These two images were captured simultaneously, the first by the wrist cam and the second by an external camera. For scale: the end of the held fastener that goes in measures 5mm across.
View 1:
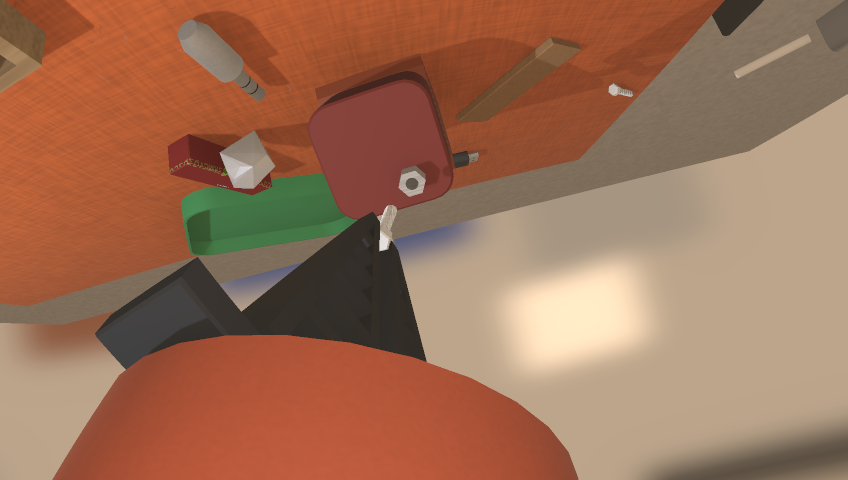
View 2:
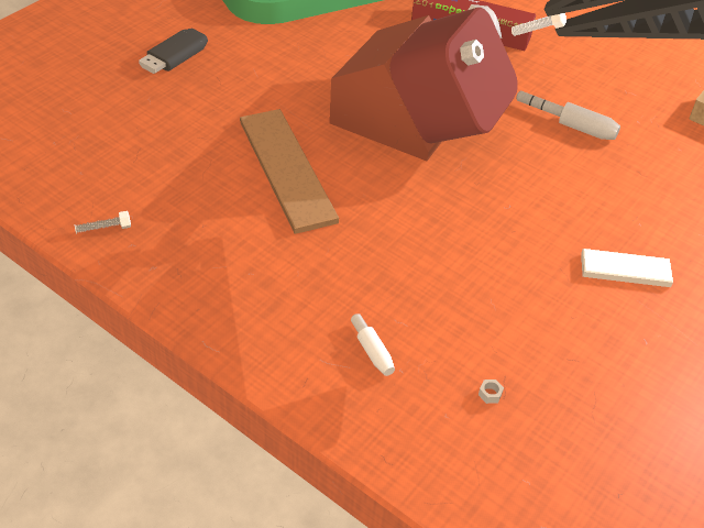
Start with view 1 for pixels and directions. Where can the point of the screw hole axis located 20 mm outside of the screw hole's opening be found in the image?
(410, 200)
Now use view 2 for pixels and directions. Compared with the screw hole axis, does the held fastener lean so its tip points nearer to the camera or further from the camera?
nearer
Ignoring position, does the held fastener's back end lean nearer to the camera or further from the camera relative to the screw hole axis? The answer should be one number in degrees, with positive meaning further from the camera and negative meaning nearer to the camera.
6
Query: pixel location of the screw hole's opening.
(477, 50)
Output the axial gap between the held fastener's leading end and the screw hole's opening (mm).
18.5
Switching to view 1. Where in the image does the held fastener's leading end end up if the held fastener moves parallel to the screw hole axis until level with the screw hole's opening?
(393, 193)
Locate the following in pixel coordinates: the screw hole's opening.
(412, 183)
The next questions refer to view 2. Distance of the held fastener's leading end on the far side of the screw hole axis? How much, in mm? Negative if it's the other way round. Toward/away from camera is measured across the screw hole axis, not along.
7.6
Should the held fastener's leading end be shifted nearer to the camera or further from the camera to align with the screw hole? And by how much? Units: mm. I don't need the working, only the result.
7.6 mm nearer
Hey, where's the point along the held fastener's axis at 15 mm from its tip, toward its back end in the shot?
(540, 23)
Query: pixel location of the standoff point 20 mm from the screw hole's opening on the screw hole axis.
(510, 42)
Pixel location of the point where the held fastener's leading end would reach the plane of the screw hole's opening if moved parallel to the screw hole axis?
(483, 39)
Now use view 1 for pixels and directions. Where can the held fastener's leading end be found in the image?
(391, 210)
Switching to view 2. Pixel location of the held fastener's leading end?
(513, 31)
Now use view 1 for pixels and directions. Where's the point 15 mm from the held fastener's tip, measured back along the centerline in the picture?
(384, 226)
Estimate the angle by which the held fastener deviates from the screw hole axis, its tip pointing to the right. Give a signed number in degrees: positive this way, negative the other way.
6
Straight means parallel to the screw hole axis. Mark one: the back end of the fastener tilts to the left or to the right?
left
